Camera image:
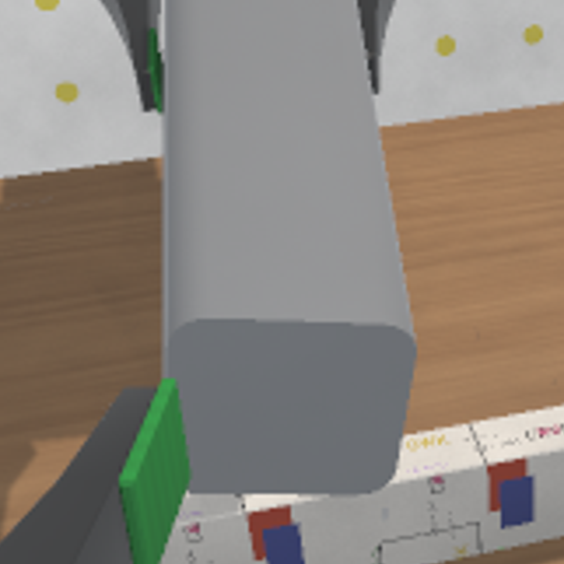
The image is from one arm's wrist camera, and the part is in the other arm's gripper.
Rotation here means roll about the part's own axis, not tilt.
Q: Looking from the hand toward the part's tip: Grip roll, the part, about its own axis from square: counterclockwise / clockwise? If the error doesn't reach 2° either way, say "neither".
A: counterclockwise
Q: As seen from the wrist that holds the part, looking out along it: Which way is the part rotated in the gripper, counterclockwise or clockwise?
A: counterclockwise
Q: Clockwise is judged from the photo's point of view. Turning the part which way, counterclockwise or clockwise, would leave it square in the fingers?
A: counterclockwise
